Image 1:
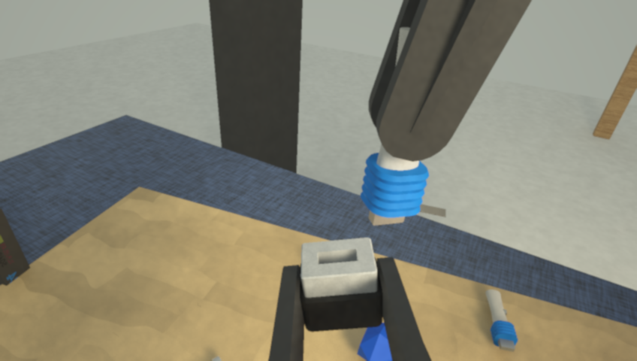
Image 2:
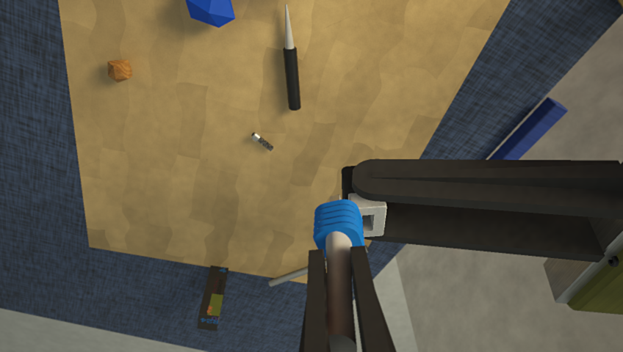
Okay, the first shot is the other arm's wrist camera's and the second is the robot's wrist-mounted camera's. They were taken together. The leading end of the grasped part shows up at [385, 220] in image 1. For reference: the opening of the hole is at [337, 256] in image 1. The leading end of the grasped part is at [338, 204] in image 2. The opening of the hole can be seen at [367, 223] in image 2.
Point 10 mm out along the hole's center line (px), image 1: [334, 231]
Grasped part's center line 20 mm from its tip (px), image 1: [397, 166]
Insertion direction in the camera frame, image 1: [0.11, 0.83, 0.55]
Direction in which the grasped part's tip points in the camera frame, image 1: [-0.07, 0.87, 0.49]
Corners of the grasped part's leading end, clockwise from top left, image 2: [330, 196], [339, 194], [346, 212], [337, 214]
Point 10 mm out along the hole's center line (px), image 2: [371, 242]
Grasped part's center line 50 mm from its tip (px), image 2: [339, 318]
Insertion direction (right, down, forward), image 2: [-0.03, -0.74, 0.68]
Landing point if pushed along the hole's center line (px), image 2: [338, 201]
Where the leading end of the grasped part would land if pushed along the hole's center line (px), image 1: [385, 224]

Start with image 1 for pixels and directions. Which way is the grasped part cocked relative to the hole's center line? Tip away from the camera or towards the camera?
Towards

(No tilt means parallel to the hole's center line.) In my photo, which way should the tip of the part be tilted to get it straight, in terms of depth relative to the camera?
Away from the camera

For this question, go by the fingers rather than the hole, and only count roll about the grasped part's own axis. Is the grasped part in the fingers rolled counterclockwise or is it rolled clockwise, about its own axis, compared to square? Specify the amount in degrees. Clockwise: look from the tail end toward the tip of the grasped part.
Counterclockwise, 13 degrees

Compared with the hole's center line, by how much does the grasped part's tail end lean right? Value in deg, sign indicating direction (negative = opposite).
10

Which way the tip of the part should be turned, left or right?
It should be turned to the right.

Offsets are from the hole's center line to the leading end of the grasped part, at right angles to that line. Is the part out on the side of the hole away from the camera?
Yes

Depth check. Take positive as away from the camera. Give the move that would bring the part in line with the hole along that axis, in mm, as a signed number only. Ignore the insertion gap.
-14

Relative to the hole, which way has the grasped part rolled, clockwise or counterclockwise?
Counterclockwise

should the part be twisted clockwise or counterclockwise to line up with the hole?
clockwise

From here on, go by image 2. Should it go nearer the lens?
No
